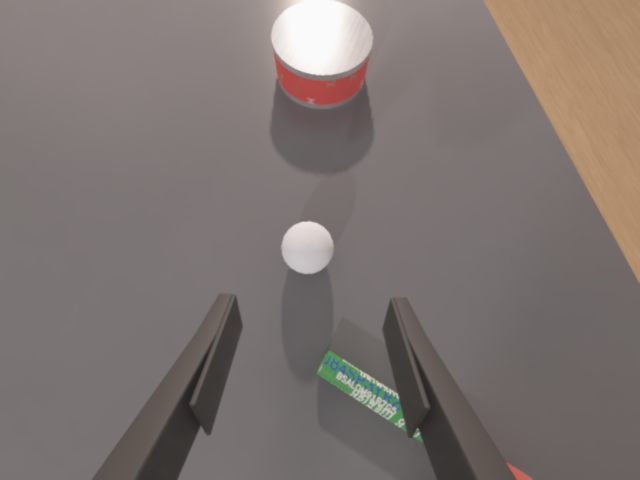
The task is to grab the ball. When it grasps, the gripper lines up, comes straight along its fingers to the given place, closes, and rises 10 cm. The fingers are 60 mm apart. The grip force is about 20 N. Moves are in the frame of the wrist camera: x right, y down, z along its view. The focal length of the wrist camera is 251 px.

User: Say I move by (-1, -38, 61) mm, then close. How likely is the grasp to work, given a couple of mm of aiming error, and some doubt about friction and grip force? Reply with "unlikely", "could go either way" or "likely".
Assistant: could go either way

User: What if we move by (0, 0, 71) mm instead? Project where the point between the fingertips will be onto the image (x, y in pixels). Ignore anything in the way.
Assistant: (316, 282)

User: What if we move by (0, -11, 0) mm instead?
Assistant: (313, 285)

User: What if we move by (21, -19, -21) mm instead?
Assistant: (374, 273)
